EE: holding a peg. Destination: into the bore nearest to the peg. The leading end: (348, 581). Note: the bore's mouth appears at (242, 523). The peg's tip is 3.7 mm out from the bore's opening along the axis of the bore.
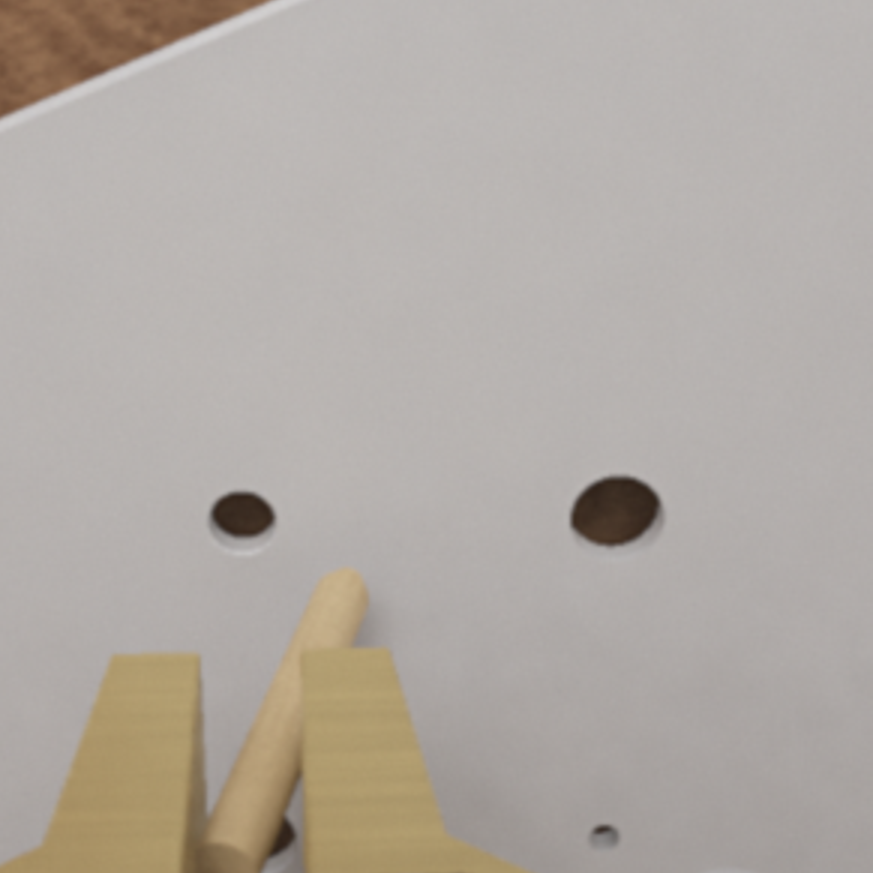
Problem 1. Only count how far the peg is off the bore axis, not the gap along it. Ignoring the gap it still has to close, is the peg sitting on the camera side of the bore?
No

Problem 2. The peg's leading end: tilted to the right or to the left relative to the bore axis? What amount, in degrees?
11° right

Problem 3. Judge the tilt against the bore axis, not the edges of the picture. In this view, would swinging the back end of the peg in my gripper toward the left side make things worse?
Yes

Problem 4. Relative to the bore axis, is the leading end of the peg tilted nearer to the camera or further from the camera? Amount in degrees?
1° nearer

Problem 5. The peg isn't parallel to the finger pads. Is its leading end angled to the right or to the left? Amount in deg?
13° right
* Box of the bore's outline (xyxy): [208, 492, 275, 553]
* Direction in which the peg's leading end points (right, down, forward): [0.20, -0.35, 0.92]
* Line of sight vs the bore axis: 25°
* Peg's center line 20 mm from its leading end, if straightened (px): (348, 722)
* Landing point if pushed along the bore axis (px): (348, 559)
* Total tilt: 11°
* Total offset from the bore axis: 9 mm
